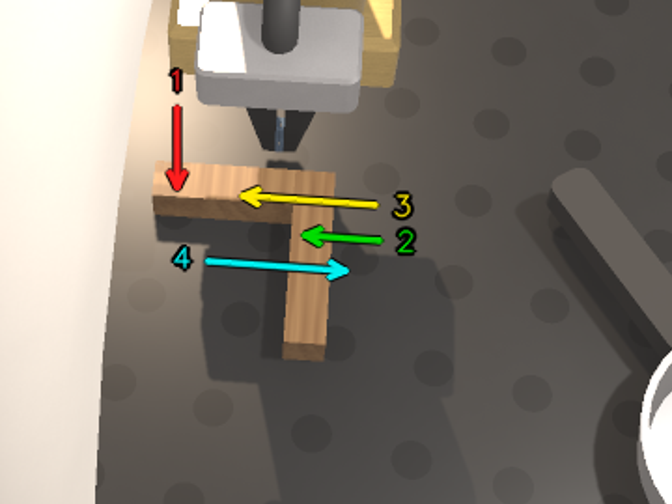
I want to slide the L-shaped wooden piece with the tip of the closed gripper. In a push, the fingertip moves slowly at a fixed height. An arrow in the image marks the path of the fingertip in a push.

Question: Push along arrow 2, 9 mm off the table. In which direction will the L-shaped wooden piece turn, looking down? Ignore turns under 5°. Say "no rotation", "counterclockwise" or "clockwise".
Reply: no rotation
